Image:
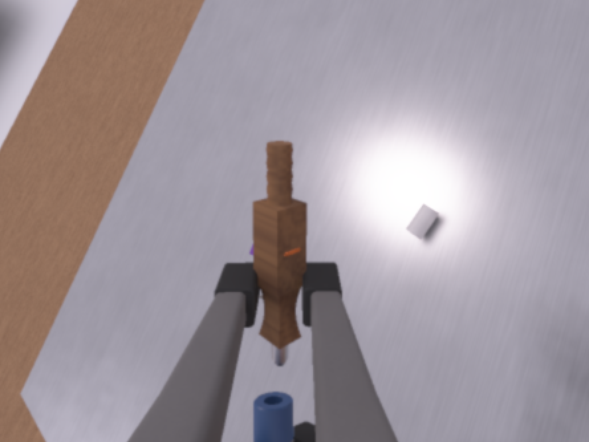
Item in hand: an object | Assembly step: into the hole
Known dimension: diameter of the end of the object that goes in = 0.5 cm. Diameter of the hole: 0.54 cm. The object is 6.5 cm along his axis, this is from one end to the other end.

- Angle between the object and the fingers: 90°
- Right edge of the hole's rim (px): (282, 399)
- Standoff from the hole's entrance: 9.0 mm
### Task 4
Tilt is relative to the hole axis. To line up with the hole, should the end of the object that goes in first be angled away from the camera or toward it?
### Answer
toward
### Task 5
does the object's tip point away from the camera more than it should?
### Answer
yes
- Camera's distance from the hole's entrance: 14.3 cm
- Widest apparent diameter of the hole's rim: 19 px
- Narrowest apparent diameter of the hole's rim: 9 px
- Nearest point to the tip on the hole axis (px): (273, 366)
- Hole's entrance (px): (273, 400)
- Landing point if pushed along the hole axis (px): (280, 396)
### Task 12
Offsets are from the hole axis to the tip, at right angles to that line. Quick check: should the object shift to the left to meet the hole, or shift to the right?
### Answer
It should shift to the left.
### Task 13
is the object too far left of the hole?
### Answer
no
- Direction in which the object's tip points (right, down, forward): [-0.01, 0.98, 0.18]
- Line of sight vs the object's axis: 53°
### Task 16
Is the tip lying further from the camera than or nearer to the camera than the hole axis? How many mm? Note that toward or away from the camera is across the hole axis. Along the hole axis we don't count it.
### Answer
Further, 2.1 mm
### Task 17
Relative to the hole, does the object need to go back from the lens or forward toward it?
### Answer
Forward toward the lens, 2.1 mm.
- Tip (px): (280, 363)
